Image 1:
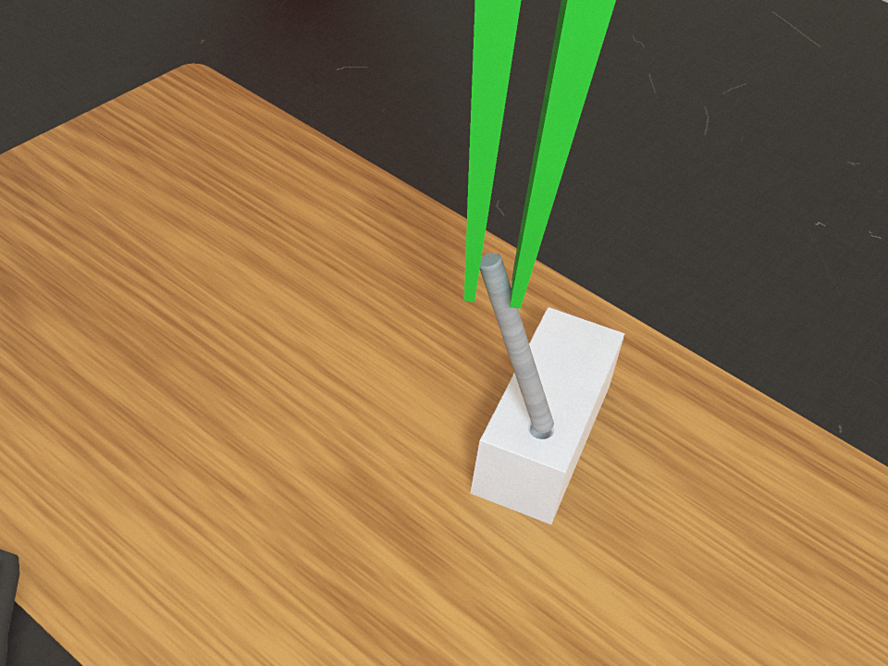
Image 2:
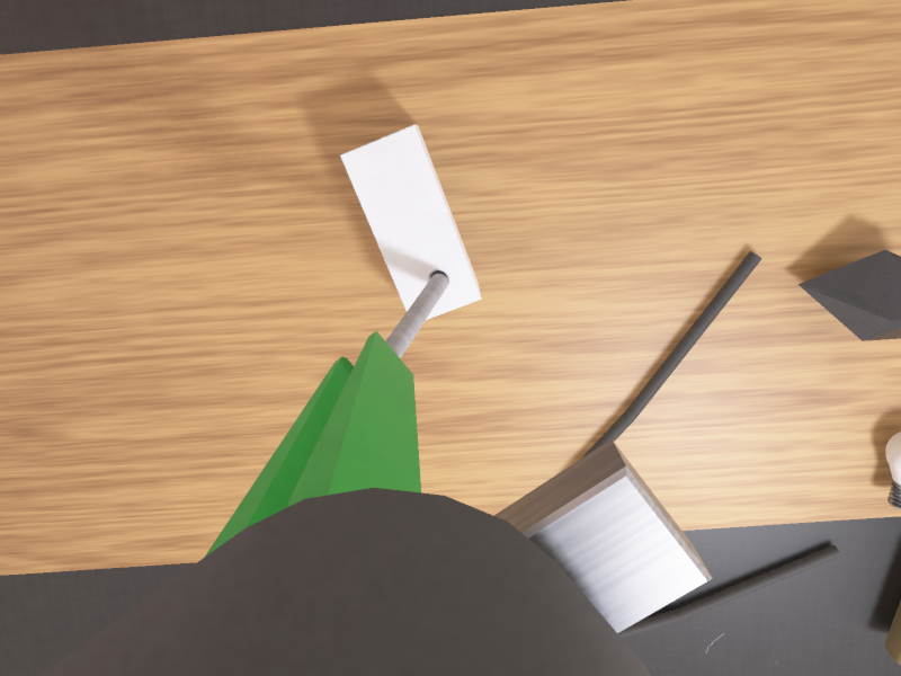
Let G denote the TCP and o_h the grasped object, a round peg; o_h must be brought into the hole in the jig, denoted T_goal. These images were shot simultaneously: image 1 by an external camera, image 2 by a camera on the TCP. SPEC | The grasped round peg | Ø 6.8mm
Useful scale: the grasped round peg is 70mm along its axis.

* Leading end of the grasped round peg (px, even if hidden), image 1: (543, 426)
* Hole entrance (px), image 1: (541, 429)
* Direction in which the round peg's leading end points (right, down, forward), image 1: [0.27, 0.70, 0.66]
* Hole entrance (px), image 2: (438, 280)
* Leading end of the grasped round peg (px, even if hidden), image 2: (440, 281)
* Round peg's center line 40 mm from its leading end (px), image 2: (403, 334)
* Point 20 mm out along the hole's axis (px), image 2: (437, 293)
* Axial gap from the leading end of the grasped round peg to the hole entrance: 2.1 mm
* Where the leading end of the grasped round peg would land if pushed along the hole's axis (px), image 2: (440, 279)
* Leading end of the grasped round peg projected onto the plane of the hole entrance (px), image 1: (542, 430)
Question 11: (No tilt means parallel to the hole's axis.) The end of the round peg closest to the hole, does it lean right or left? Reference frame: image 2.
It leans right.
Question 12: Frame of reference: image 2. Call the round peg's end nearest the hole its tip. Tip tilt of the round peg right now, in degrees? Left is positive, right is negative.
-16°
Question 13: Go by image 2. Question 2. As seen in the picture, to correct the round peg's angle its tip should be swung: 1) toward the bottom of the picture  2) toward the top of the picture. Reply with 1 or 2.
1
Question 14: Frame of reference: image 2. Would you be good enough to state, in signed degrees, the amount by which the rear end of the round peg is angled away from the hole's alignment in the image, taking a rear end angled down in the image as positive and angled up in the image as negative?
+13°
